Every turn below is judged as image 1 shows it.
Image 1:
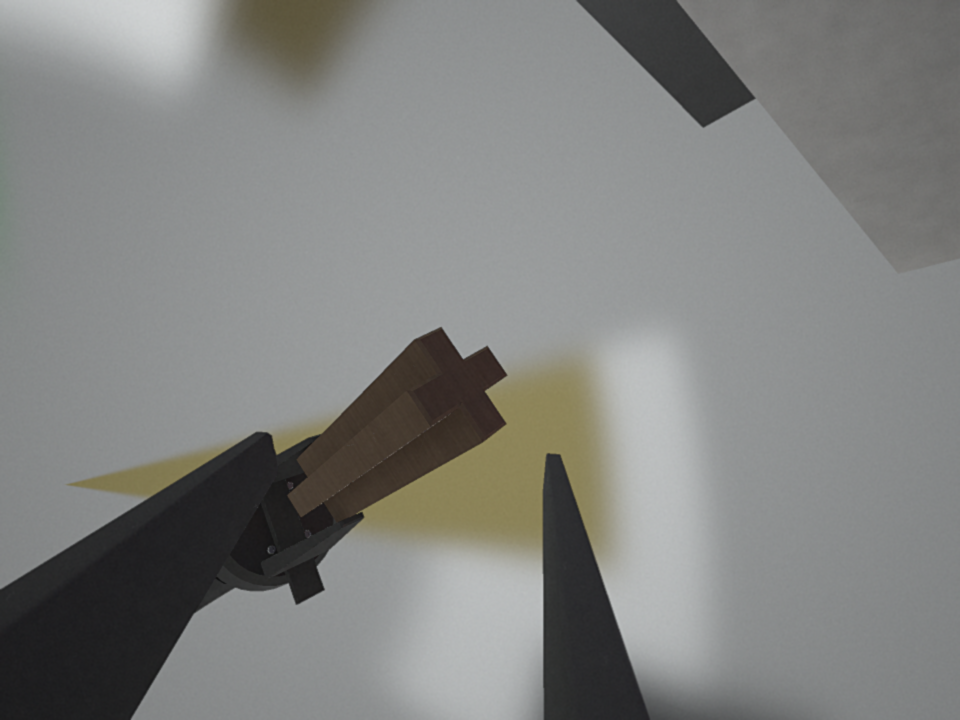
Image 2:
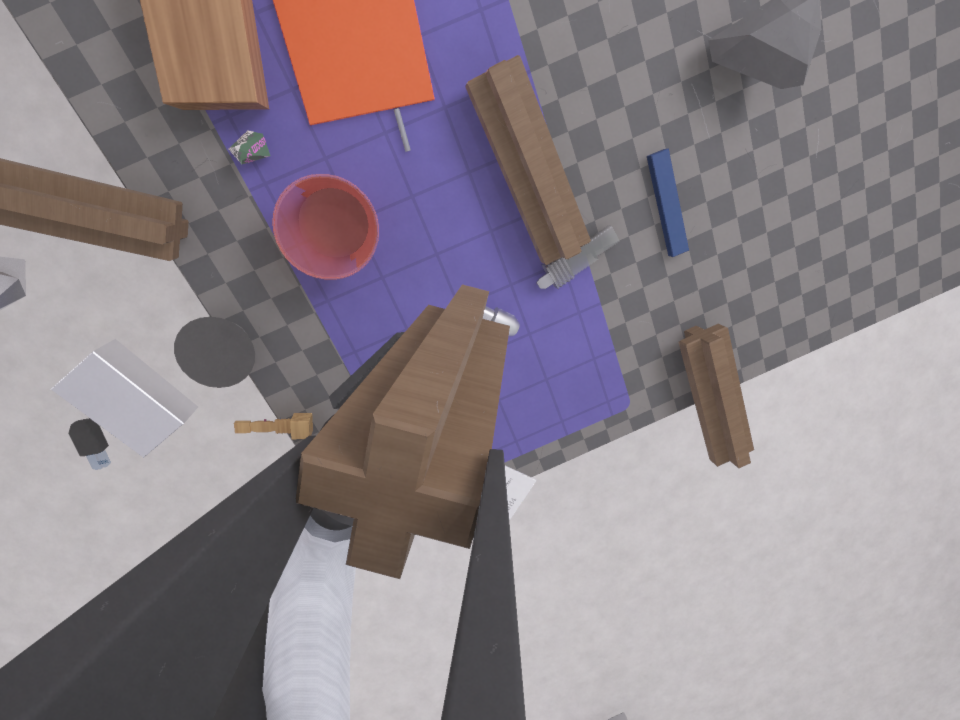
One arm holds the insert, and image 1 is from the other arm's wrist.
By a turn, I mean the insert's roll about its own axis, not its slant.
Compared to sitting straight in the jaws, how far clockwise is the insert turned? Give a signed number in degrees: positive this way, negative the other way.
-12
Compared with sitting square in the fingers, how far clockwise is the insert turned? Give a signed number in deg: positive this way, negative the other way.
-12
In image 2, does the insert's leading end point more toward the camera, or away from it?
Away
